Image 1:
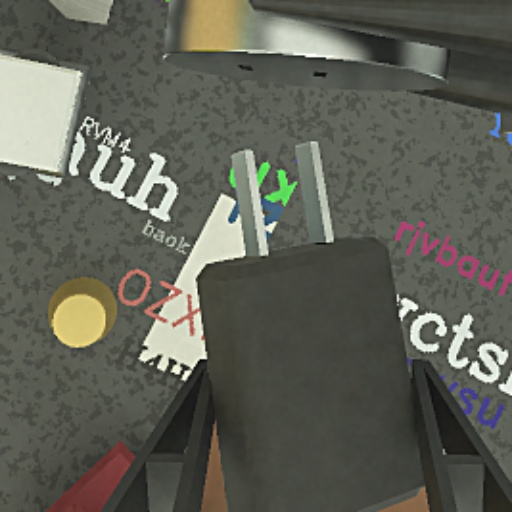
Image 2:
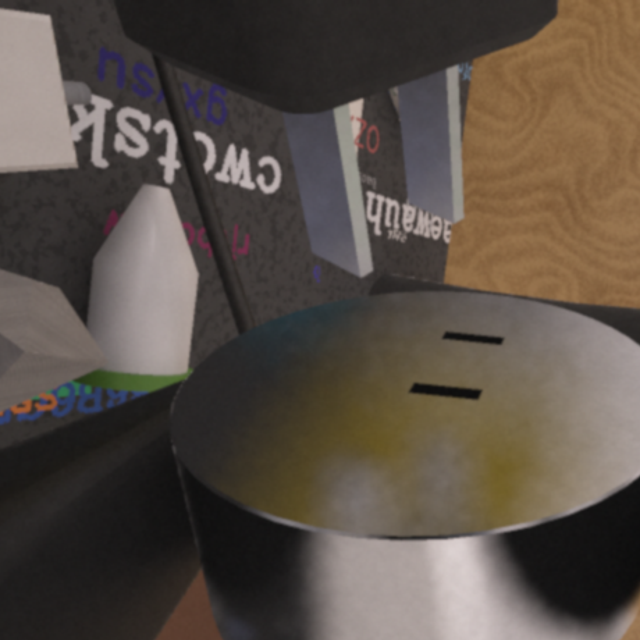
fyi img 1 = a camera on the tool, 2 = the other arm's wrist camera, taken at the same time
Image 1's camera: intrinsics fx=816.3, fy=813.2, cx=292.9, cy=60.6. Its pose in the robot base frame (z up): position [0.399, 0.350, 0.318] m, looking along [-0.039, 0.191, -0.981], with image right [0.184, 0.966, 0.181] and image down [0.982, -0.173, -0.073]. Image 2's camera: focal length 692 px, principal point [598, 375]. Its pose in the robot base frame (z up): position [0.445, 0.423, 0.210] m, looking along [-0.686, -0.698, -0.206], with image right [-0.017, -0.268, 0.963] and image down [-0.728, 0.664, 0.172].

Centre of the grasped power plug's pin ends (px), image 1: [274, 147]
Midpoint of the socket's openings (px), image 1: [283, 71]
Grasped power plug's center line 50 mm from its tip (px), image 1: [319, 441]
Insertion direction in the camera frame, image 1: [0.09, -0.99, 0.12]
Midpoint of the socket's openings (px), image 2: [460, 362]
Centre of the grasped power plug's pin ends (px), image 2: [392, 237]
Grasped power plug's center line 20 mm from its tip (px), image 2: [366, 20]
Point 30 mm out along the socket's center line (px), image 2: [459, 57]
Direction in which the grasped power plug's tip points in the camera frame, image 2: [-0.10, 0.74, 0.67]
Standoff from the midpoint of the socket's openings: 12.9 mm
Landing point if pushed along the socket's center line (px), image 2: [398, 353]
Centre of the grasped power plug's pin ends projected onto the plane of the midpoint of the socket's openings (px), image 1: [281, 75]
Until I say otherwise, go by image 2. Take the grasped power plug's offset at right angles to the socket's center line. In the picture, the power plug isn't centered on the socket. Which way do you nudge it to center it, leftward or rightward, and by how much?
Rightward, 6.5 mm
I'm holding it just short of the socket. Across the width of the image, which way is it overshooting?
To the left.
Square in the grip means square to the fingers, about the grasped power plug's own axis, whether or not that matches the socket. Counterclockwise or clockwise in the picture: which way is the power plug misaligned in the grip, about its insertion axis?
clockwise
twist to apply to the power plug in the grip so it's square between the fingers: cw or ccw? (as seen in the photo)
ccw
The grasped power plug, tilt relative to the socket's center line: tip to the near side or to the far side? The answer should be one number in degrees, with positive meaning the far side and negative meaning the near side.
14
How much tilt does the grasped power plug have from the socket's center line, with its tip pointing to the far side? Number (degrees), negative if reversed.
14
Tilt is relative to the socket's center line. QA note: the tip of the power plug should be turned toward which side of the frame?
Left
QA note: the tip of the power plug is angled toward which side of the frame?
Right
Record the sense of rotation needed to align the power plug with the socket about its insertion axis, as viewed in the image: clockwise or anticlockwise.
anticlockwise
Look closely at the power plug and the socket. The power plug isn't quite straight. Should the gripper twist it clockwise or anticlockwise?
anticlockwise
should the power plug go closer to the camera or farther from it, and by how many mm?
closer to the camera, 2.5 mm
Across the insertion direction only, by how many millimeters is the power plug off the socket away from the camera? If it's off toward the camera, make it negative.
+2.5 mm
